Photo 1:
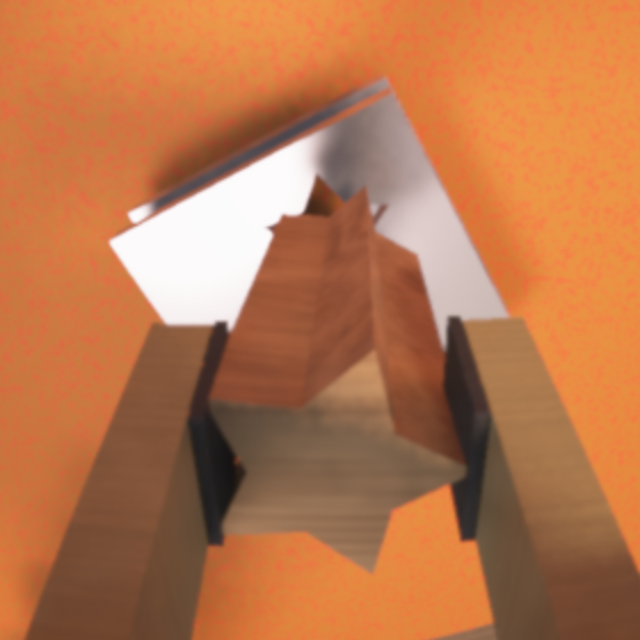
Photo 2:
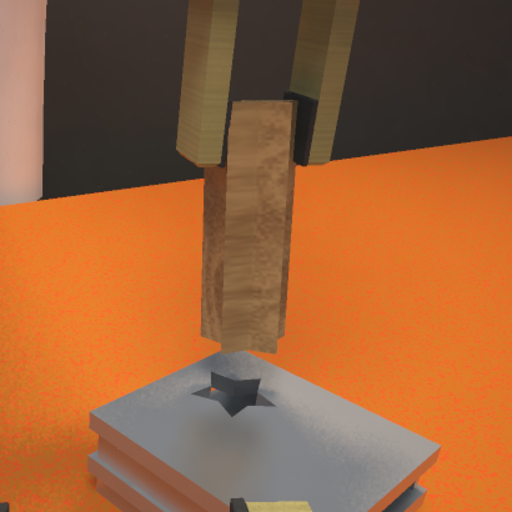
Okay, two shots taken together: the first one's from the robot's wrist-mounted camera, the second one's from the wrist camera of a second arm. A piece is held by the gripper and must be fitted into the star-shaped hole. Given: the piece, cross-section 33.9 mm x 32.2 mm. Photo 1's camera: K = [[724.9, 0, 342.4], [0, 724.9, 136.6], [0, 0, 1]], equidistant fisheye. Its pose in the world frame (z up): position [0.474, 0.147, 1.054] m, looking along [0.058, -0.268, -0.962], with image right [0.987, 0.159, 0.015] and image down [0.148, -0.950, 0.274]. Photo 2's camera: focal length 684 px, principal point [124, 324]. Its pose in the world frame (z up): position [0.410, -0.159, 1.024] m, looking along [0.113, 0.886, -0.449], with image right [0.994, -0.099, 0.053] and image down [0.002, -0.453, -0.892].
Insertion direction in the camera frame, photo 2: [-0.05, 0.89, 0.45]
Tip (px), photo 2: [244, 340]
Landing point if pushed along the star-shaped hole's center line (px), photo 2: [237, 386]
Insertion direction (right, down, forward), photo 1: [-0.02, -0.27, 0.96]
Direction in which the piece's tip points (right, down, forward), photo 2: [0.02, 0.94, 0.33]
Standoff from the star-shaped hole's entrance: 21.4 mm
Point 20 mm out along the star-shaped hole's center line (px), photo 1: [329, 268]
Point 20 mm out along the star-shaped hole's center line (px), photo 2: [240, 349]
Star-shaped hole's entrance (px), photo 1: [329, 235]

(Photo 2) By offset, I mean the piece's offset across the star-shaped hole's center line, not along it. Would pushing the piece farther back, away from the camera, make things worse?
Yes

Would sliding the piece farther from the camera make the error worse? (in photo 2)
Yes

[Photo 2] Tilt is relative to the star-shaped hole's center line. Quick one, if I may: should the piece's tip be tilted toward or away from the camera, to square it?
Away
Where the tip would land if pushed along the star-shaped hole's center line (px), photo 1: [341, 220]

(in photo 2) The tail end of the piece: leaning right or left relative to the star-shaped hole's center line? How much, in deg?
Left, 5 degrees

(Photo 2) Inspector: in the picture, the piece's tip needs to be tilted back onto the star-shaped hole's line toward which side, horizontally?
Left
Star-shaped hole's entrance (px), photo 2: [234, 392]
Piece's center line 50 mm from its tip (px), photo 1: [337, 340]
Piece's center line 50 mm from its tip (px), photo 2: [249, 215]
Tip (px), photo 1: [342, 255]

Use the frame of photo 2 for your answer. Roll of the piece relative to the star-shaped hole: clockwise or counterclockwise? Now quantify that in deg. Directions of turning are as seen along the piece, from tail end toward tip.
Clockwise, 28 degrees
